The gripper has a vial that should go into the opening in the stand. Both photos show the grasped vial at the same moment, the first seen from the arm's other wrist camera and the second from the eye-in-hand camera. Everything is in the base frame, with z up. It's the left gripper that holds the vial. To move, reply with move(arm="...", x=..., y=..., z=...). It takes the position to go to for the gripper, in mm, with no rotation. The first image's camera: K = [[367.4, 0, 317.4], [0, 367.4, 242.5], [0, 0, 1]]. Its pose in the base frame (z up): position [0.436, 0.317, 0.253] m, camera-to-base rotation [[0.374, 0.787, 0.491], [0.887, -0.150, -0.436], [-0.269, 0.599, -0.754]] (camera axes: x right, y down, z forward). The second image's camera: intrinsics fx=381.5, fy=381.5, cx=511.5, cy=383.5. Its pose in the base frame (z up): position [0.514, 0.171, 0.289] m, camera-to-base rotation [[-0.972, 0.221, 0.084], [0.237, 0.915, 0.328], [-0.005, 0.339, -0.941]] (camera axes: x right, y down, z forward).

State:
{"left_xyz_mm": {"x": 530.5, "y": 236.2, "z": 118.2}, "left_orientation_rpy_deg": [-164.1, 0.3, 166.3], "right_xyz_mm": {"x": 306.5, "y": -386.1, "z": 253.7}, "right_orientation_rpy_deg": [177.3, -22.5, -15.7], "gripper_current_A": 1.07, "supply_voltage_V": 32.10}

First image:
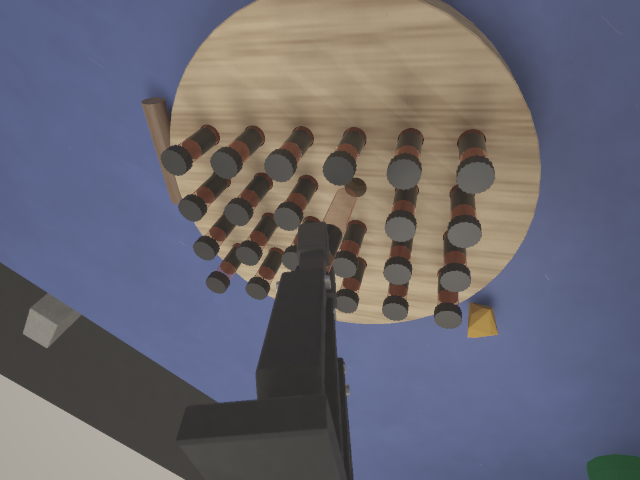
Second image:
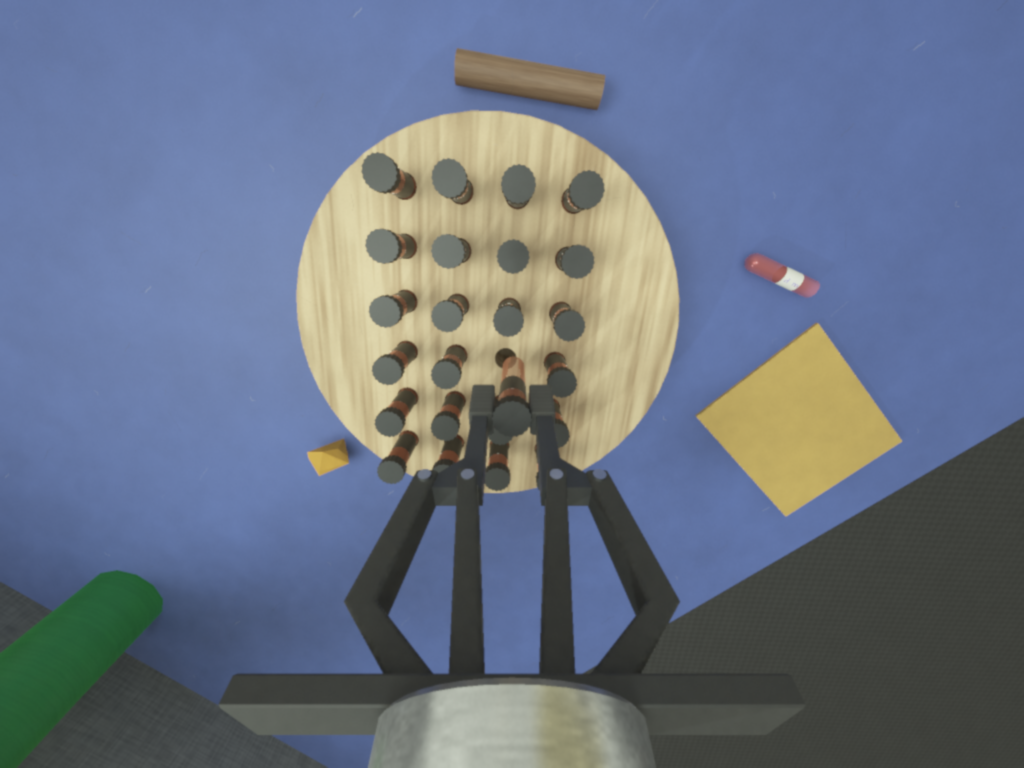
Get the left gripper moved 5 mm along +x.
move(arm="left", x=535.5, y=236.2, z=118.2)
